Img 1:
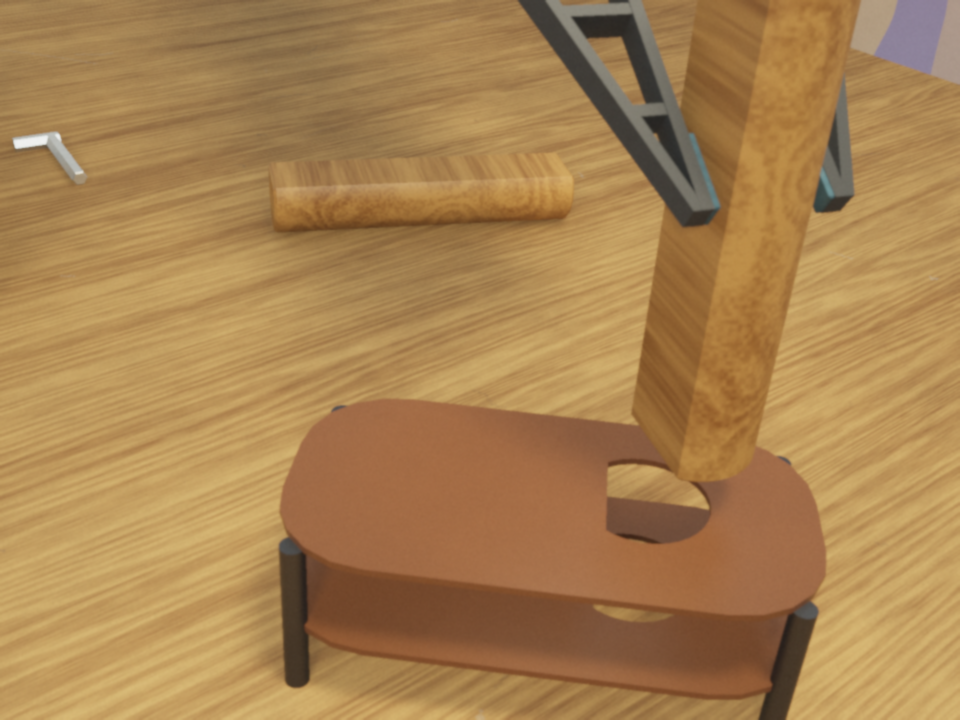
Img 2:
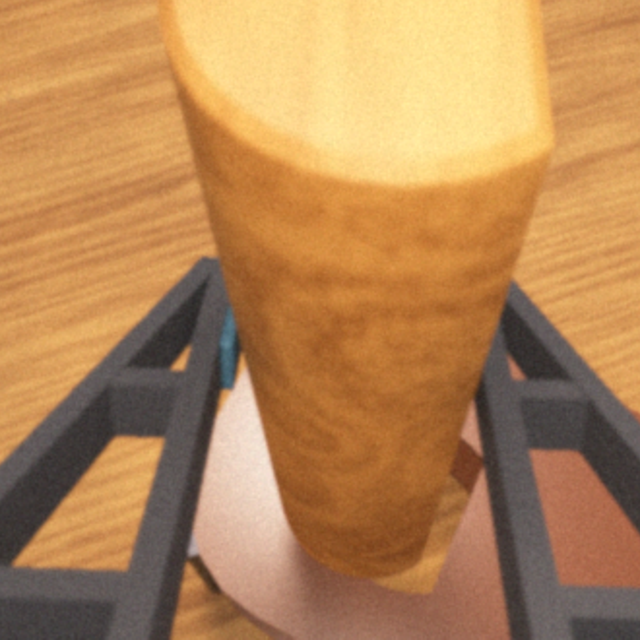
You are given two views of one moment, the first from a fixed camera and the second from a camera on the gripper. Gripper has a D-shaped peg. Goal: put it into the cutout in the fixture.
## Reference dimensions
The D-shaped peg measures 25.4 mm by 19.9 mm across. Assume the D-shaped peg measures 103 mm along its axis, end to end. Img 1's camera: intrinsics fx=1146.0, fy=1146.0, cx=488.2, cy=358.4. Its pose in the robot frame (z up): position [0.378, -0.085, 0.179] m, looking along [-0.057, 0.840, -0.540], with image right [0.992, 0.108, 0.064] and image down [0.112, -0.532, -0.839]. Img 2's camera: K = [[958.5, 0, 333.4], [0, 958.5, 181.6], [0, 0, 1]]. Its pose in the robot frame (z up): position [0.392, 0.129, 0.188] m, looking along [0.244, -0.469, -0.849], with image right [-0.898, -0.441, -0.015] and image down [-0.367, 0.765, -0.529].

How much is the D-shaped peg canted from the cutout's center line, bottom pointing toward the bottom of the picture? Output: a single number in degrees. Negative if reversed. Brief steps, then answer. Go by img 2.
Bottom at [368, 484]
50 mm back along its center line: [376, 353]
If it were straight, that would be at [376, 353]
The difference has a component of 0.0 px toward the top of the picture
At about 9.55 px/mm, that's 0.0 / 9.55 = 0.0 mm
Its tail end leans asin(0.0 / 50) = 0° that way
Answer: 0

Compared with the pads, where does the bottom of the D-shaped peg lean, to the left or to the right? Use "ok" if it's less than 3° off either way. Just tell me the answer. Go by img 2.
ok

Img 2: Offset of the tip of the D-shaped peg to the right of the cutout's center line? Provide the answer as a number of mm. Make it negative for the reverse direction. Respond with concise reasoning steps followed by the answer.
Bottom at [368, 484], cutout at [414, 503]
Gap along the axis ≈ 12.0 mm
Pushed straight in, it lands at [367, 505]
Its miss has a component of 47.2 px to the left
Scale that way ≈ 6.51 px/mm
Offset = 47.2 / 6.51 = 7.3 mm
Answer: -7.3

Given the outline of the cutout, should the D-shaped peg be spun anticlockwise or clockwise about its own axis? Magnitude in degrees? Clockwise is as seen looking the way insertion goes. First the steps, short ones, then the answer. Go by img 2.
Across its bottom, its midline runs from [305, 483] to [431, 486]
Matched to the cutout, that would run from [311, 457] to [426, 513]
So it's rolled about 24° anticlockwise
Answer: Clockwise, 24°

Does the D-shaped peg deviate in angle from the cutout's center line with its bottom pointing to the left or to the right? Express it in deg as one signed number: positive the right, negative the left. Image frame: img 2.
0
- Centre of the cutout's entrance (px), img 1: [645, 499]
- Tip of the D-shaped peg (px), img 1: [686, 443]
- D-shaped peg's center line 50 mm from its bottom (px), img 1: [733, 206]
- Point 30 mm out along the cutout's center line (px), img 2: [427, 445]
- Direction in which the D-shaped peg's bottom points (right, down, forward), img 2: [0.01, 0.53, 0.85]
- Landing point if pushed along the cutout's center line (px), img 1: [677, 491]
